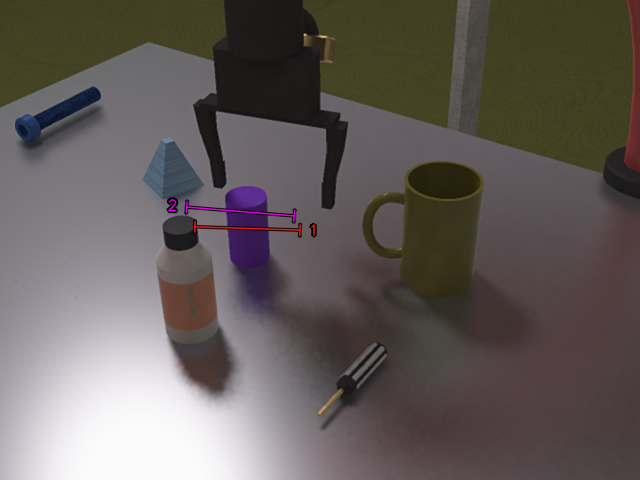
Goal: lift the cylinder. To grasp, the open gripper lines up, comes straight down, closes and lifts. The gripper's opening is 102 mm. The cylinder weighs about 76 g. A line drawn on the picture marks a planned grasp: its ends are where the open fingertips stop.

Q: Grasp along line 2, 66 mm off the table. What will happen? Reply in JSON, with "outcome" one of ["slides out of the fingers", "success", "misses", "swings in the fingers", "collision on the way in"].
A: {"outcome": "slides out of the fingers"}
